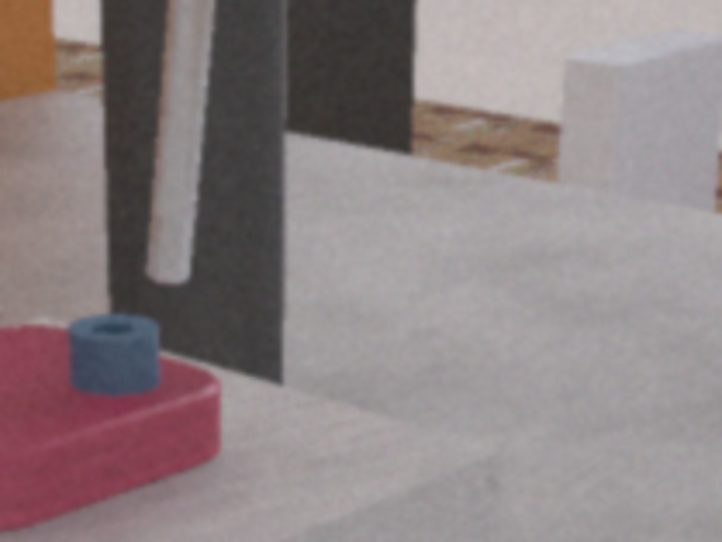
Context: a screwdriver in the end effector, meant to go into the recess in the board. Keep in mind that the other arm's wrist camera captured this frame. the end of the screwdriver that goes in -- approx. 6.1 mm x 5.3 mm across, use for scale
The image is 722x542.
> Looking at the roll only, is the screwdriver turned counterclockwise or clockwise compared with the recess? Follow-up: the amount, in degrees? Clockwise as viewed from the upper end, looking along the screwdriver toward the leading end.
Hard to tell from this view: somewhere between 11° clockwise and 27° counterclockwise. I'd look again from closer, or from another side.
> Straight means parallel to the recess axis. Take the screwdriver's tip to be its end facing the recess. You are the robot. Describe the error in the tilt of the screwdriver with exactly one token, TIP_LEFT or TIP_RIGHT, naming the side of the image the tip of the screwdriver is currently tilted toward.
TIP_LEFT
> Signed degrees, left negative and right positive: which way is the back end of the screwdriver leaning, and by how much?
+5°
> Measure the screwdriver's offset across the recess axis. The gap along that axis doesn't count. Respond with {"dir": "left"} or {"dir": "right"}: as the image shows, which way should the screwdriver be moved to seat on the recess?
{"dir": "left"}
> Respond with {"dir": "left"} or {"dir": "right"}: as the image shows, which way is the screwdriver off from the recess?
{"dir": "right"}
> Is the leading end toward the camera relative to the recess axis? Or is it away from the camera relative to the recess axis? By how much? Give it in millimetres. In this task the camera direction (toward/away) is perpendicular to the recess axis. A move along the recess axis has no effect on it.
Away, 2.4 mm
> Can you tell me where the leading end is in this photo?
(167, 278)
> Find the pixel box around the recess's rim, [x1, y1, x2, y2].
[91, 320, 135, 333]
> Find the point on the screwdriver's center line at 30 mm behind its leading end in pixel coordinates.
(185, 75)
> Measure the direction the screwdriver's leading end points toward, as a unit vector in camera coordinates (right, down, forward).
[-0.13, 0.85, 0.50]
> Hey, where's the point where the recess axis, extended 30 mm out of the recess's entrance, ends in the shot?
(108, 120)
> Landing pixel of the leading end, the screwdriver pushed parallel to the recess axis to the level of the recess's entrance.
(168, 322)
